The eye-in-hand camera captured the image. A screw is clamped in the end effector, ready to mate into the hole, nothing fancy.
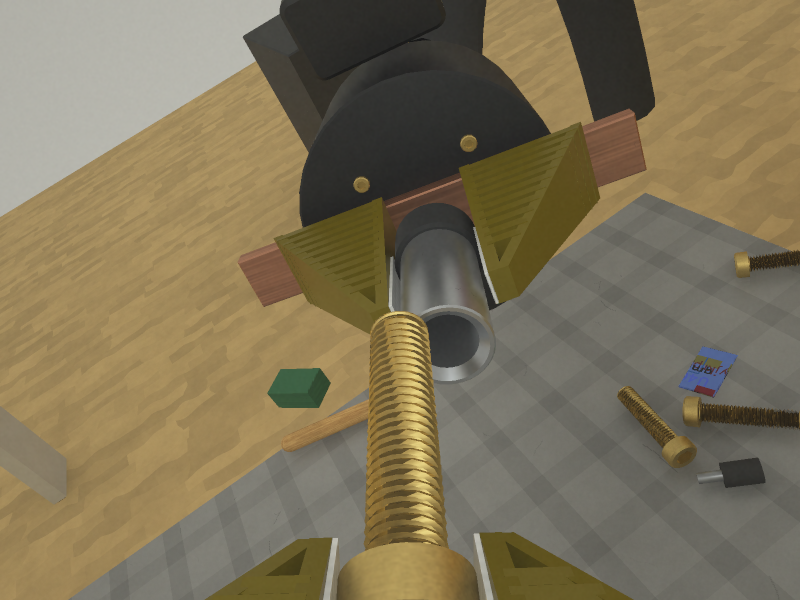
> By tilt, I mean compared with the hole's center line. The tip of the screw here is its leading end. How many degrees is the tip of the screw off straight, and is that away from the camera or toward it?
7°, toward the camera
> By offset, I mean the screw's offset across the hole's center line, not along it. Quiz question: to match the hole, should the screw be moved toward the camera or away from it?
Away from it
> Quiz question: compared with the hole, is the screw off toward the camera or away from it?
Toward it
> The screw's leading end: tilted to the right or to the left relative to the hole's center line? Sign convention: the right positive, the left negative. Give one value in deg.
-1
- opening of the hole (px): (448, 347)
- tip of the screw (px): (399, 332)
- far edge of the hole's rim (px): (449, 373)
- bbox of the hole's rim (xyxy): [416, 319, 480, 373]
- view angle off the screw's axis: 39°
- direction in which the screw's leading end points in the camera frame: [-0.02, -0.59, 0.81]
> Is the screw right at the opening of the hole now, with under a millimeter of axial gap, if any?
yes
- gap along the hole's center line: 0.8 mm
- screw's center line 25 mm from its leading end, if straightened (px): (398, 413)
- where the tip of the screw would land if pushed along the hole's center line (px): (399, 330)
